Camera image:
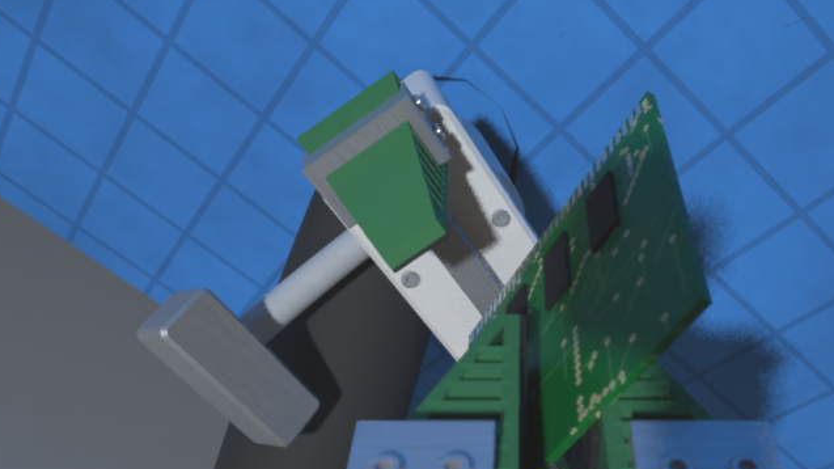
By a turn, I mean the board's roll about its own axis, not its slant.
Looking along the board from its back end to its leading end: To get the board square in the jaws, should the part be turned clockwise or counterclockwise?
Counterclockwise
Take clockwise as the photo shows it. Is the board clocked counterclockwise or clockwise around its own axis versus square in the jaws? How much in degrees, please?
Clockwise, 31 deg
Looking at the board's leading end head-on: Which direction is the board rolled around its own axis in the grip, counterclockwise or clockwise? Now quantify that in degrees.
Counterclockwise, 31 deg
